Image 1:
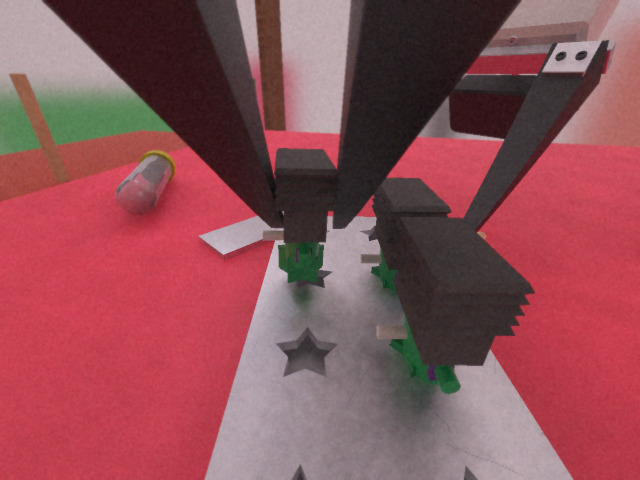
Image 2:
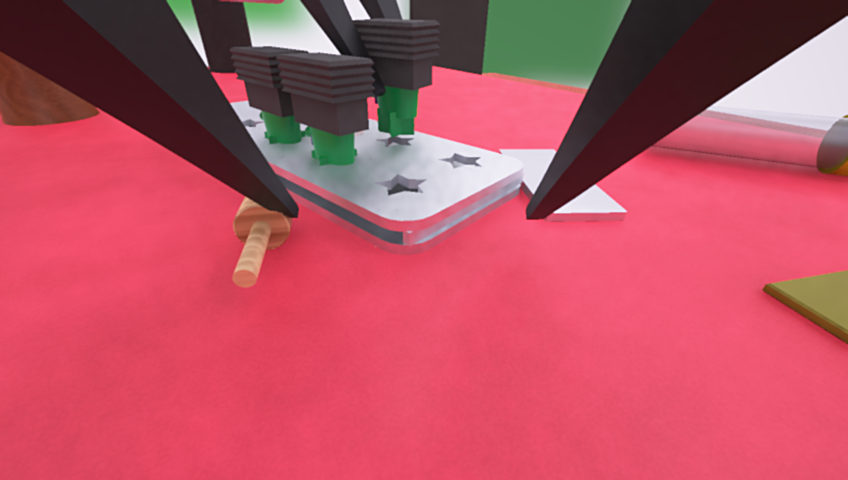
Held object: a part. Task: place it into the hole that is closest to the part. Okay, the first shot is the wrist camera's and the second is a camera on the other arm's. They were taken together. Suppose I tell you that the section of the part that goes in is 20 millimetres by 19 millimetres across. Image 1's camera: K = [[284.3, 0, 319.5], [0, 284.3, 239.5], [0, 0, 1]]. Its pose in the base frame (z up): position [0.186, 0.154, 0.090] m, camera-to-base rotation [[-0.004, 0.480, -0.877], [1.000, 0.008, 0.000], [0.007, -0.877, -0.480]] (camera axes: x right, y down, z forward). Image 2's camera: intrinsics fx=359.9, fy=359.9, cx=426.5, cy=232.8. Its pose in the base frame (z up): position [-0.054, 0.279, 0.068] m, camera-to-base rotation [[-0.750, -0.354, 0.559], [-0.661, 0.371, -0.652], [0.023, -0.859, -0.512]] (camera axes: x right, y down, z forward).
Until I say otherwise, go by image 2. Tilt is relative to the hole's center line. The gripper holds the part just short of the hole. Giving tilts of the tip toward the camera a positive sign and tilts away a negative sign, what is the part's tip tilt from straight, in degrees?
-2°
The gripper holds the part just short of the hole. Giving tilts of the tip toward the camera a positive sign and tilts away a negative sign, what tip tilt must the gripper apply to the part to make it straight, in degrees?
+2°
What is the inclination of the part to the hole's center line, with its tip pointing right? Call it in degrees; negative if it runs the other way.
1
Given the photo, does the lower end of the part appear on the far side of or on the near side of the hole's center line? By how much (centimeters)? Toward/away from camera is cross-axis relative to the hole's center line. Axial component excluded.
Far side, 0.4 cm
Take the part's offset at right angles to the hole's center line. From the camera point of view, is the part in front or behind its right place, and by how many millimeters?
Behind, 4 mm
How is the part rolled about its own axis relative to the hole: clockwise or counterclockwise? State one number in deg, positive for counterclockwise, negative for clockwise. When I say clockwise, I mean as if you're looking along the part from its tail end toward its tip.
7
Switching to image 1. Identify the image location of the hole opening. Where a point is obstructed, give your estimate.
[310, 275]
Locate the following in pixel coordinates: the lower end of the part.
[301, 272]
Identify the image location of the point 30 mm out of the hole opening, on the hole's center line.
[309, 215]
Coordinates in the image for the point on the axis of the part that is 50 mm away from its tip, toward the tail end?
[303, 157]
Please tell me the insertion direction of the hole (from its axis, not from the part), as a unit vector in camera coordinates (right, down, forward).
[-0.01, 0.88, 0.48]
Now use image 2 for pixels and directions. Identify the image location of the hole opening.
[396, 140]
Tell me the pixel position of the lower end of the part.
[398, 131]
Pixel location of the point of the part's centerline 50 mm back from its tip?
[394, 21]
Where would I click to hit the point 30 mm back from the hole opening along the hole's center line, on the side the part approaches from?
[394, 78]
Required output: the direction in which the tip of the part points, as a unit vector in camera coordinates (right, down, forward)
[-0.01, 0.84, 0.55]
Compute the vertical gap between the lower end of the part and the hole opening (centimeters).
0.4 cm
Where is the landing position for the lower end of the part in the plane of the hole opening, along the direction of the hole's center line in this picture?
[398, 138]
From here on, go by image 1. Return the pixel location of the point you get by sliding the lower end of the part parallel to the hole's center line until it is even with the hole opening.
[301, 278]
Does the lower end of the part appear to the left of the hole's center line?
Yes
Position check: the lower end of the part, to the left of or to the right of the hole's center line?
Left
